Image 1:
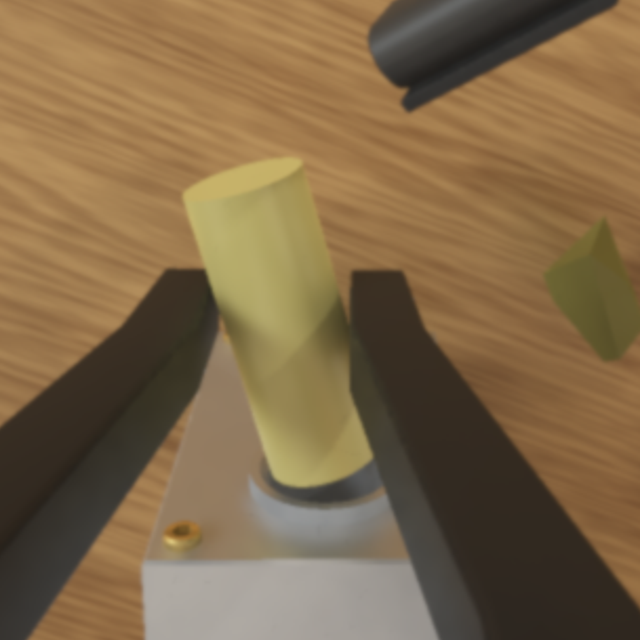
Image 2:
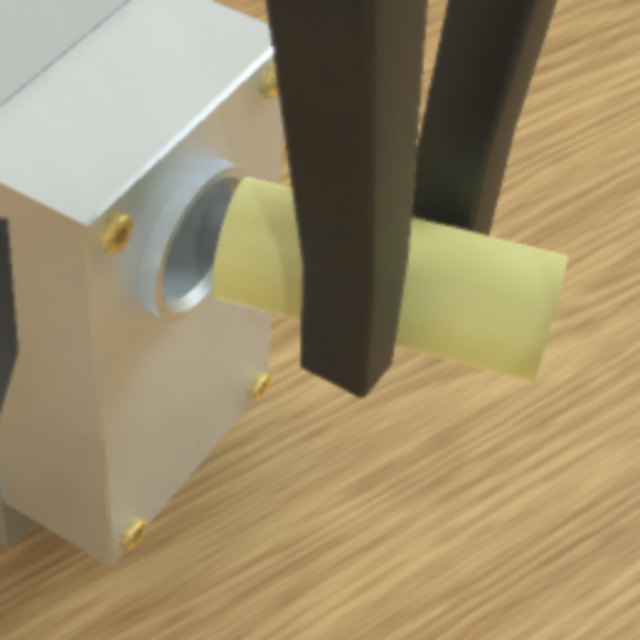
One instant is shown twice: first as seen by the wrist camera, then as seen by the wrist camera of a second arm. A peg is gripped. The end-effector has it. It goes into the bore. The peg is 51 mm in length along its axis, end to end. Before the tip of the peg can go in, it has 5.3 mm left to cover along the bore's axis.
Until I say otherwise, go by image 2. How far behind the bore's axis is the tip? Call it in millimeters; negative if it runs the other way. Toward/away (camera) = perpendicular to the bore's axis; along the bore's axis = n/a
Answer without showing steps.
-3.6
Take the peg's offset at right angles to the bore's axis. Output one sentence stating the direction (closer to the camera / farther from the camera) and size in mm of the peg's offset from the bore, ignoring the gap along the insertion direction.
The peg is 3.6 mm closer to the camera.
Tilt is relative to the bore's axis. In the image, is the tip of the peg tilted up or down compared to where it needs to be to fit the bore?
down
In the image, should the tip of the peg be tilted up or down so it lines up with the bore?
up
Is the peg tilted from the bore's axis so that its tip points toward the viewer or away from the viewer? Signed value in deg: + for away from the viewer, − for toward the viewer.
-10.3
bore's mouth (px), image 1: (326, 464)
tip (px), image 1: (326, 452)
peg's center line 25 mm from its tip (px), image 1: (286, 323)
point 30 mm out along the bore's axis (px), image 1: (327, 309)
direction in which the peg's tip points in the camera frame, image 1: [0.25, 0.94, 0.25]
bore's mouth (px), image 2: (205, 245)
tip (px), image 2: (232, 238)
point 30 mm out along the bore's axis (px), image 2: (365, 324)
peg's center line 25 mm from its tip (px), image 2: (386, 277)
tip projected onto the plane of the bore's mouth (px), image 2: (205, 224)
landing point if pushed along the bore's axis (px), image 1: (326, 479)
